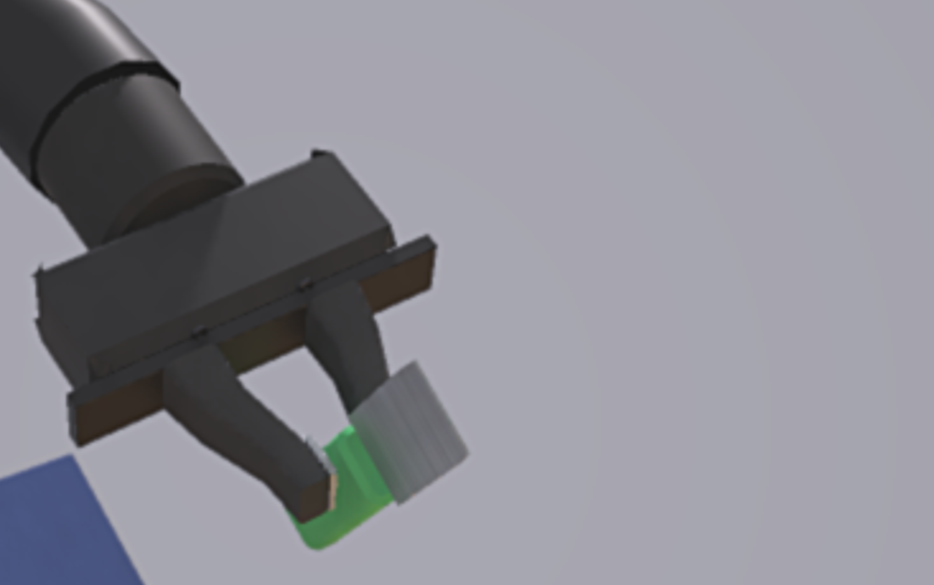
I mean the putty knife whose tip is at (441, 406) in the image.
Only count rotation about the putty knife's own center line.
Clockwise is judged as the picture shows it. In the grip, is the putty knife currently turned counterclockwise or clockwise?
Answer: Counterclockwise

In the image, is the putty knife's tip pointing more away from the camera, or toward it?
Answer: Toward
